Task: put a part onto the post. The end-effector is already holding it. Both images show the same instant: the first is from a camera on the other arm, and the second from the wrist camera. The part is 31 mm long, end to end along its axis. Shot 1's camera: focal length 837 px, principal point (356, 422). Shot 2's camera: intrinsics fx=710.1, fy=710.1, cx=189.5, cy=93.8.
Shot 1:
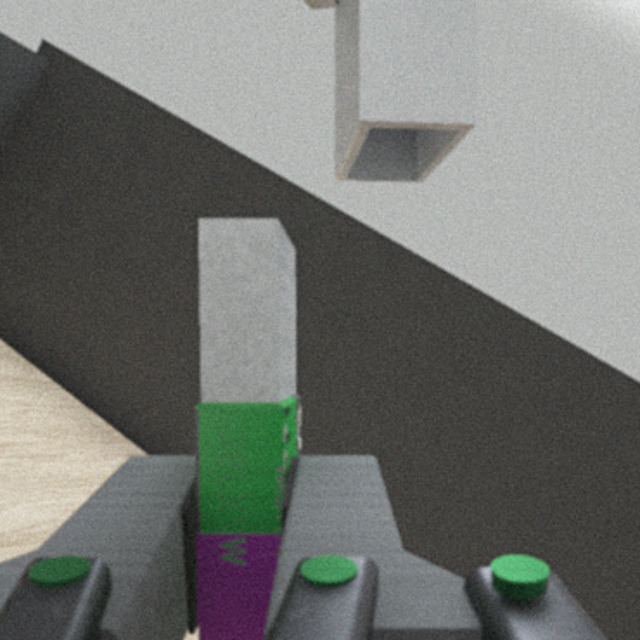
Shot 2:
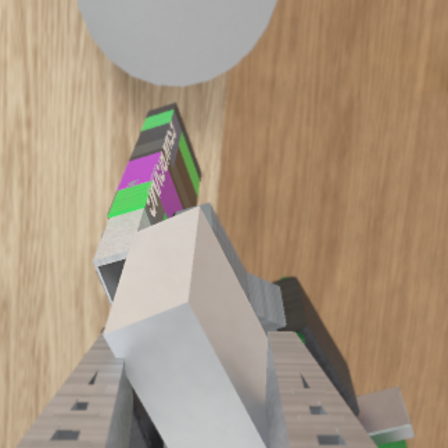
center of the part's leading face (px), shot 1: (396, 157)
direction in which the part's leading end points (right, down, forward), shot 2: [0.07, -0.27, 0.96]

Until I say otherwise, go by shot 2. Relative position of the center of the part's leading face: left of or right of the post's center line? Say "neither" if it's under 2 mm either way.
right
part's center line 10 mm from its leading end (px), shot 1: (396, 78)

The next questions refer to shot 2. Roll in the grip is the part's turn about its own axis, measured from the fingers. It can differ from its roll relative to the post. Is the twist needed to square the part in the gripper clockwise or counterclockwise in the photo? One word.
clockwise

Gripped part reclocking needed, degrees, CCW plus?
-26°
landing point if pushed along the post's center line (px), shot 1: (396, 244)

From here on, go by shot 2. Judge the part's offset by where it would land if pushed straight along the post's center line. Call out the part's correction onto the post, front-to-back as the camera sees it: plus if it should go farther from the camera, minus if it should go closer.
+14.5 mm

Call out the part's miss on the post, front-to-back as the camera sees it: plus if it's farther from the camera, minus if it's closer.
-14.5 mm
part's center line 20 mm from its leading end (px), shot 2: (196, 354)
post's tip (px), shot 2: (133, 308)
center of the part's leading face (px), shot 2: (202, 286)
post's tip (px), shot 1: (252, 236)

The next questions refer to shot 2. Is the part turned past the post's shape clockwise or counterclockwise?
counterclockwise

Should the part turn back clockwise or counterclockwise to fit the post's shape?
clockwise
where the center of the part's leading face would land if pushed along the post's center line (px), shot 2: (205, 257)

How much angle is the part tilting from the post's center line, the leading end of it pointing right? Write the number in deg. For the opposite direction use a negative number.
0
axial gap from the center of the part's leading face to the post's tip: 11.1 mm
